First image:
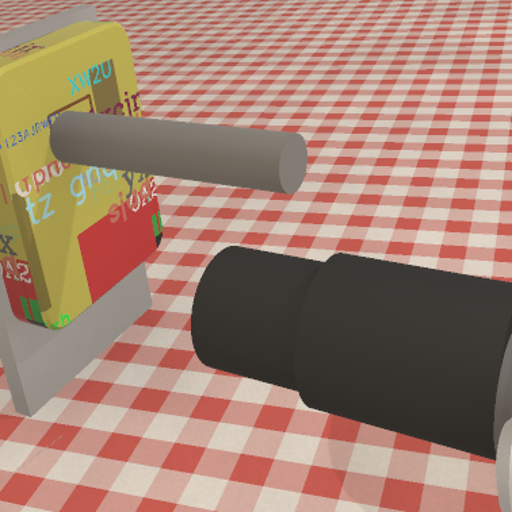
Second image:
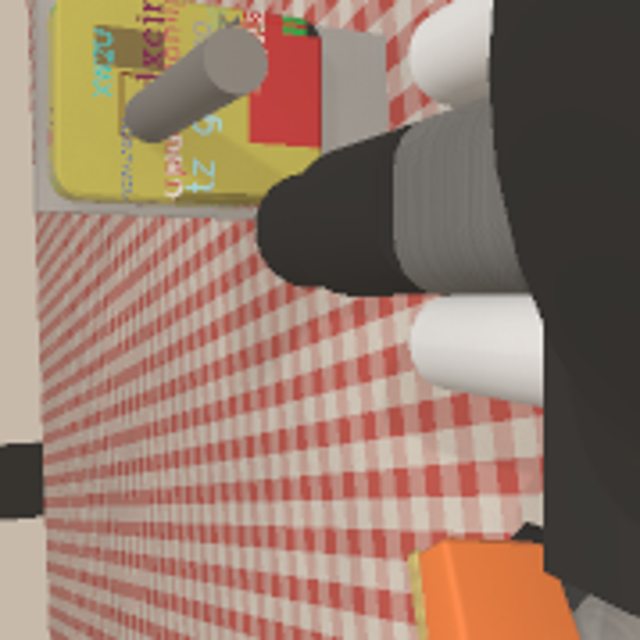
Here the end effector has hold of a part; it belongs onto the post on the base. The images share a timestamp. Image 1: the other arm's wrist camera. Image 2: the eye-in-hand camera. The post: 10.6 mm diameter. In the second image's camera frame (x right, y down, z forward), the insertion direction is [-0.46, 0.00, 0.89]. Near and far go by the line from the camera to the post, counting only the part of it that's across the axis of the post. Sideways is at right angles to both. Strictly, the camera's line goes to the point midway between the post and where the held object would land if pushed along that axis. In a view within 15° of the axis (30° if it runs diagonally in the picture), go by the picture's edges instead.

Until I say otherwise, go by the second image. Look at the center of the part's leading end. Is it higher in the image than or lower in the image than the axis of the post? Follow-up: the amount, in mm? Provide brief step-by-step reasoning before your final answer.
Leading end at (307, 230), post at (235, 60)
Gap along the axis ≈ 0.2 mm
Pushed straight on, it lands at (307, 230)
Its miss has a component of 184.9 px toward the bottom of the picture
Scale that way ≈ 6.38 px/mm
Offset = 184.9 / 6.38 = 29.0 mm
So: lower, 29.0 mm
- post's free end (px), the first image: (293, 163)
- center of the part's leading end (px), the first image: (224, 305)
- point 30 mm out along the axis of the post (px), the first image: (468, 184)
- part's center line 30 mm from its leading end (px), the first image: (415, 349)
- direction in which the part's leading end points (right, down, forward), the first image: [-0.87, -0.10, 0.49]
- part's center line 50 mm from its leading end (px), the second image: (480, 200)
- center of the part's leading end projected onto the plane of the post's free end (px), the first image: (223, 305)
